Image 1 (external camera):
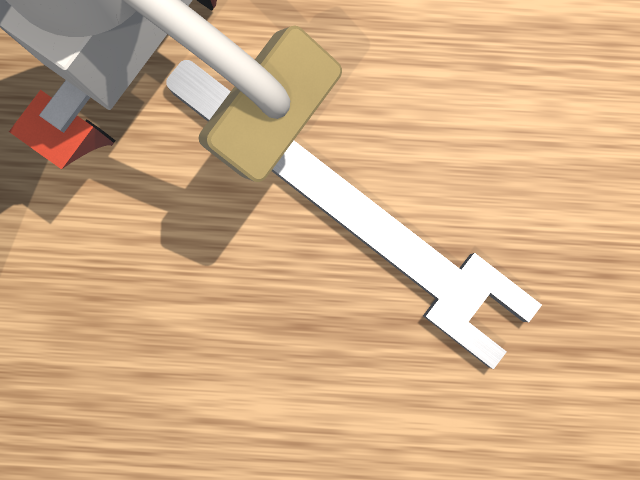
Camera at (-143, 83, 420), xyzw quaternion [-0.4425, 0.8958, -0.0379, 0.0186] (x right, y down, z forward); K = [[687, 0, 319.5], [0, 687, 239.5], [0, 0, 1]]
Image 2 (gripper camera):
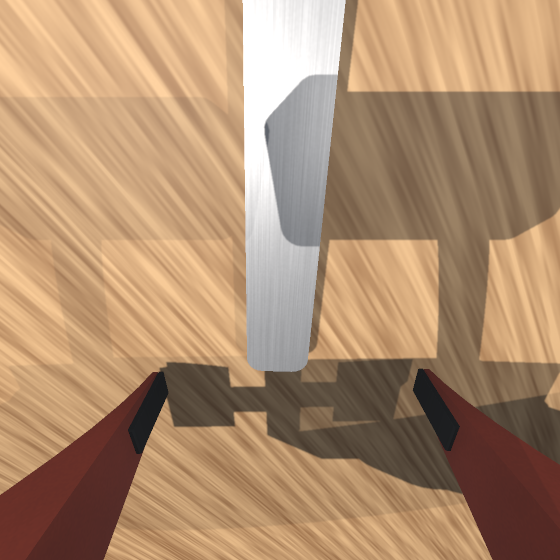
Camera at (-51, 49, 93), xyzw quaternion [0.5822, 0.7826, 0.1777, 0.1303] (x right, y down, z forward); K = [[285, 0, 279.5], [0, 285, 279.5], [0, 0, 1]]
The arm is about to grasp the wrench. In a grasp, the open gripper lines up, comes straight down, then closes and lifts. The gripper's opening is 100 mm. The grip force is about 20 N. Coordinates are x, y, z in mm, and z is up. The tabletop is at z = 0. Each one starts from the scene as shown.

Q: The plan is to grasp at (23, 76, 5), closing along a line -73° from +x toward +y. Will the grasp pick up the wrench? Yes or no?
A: No

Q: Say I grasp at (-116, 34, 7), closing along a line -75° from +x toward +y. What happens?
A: It's held firmly, and lifts cleanly.
